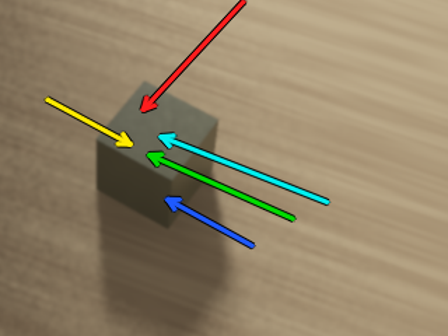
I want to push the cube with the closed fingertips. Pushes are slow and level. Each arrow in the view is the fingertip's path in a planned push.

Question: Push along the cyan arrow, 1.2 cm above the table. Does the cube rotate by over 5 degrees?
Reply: Yes
